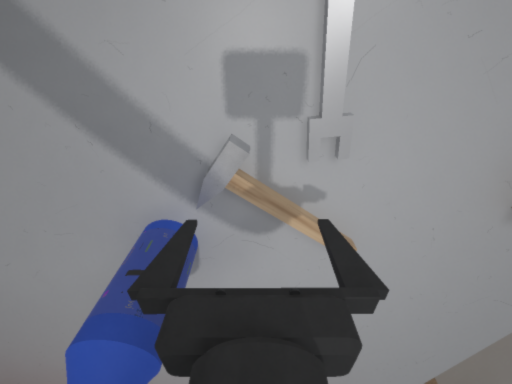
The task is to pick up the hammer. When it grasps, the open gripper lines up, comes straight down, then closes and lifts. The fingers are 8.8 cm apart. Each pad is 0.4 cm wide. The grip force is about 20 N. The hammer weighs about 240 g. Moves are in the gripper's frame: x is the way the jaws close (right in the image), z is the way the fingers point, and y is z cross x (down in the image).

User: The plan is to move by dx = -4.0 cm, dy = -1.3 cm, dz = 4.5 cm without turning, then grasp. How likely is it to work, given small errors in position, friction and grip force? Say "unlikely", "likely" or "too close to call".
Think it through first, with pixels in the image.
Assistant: Open fingertips: (161, 177) and (261, 176)
Their height above the table: 3.1 cm
Way in: clear.
Between the pads: nothing. They close 1.1 cm short of it.
Answer: unlikely

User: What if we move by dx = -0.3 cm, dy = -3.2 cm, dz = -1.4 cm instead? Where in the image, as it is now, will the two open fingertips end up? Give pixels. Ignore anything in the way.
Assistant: (178, 194) and (324, 194)

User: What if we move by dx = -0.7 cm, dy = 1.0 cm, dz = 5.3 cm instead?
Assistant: (204, 194) and (295, 194)

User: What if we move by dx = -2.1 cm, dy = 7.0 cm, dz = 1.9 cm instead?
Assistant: (190, 266) and (281, 265)
